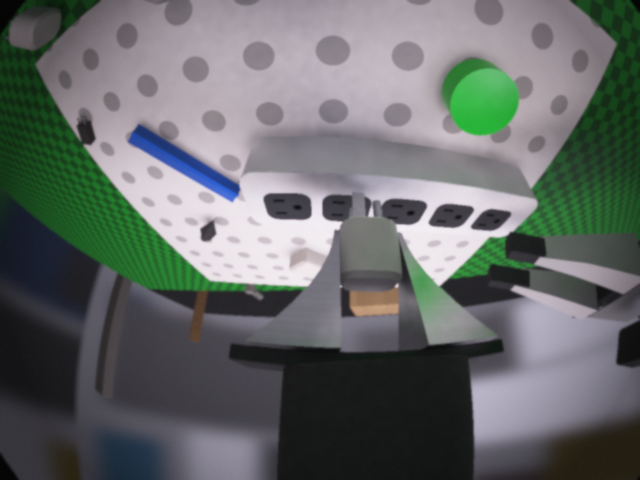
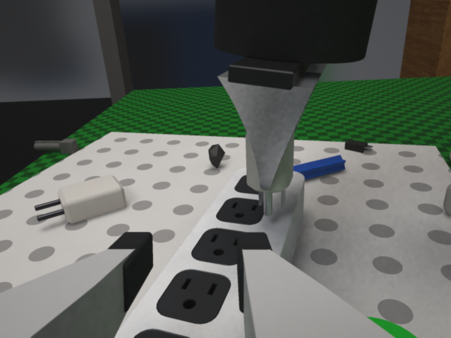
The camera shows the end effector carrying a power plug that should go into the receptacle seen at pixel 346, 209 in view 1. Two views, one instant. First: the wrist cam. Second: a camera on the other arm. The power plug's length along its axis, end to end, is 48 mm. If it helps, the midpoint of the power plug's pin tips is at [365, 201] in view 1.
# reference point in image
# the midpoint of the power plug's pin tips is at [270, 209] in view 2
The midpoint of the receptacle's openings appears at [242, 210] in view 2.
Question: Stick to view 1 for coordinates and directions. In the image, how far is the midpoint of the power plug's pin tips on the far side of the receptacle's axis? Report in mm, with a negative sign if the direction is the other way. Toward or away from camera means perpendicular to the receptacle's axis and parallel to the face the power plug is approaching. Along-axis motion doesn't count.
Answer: -18.0
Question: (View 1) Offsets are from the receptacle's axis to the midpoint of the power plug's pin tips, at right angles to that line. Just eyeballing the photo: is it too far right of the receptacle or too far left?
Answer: It's too far right.
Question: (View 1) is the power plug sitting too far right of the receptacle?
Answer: yes
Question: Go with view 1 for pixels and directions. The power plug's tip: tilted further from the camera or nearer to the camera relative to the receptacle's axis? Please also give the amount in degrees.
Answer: 0°
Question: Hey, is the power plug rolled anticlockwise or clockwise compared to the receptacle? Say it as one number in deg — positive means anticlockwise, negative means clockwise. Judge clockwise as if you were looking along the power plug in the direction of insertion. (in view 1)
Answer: 0
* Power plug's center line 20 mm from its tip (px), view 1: [367, 232]
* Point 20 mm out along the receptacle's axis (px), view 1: [346, 236]
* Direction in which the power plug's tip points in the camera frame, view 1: [0.04, -0.87, 0.49]
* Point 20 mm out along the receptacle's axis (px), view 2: [240, 180]
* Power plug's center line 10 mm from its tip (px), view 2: [270, 193]
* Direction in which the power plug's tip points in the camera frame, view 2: [0.05, 0.91, 0.41]
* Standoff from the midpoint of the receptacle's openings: 8.6 mm
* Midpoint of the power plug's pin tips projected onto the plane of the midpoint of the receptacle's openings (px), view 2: [270, 222]
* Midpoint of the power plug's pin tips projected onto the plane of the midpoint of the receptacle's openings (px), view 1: [364, 189]
